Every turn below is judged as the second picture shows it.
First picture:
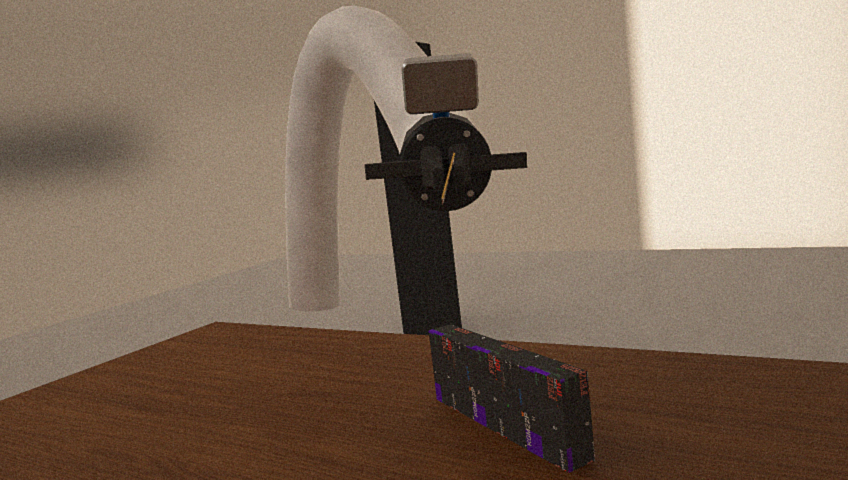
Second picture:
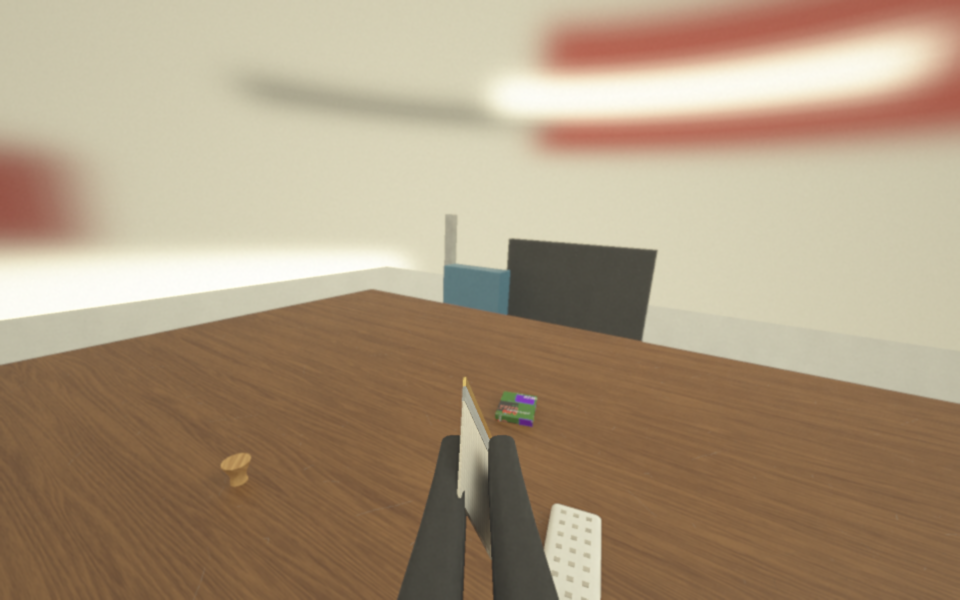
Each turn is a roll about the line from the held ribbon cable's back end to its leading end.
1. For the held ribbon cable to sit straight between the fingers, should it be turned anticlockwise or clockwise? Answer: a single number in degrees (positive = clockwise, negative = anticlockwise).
18.8
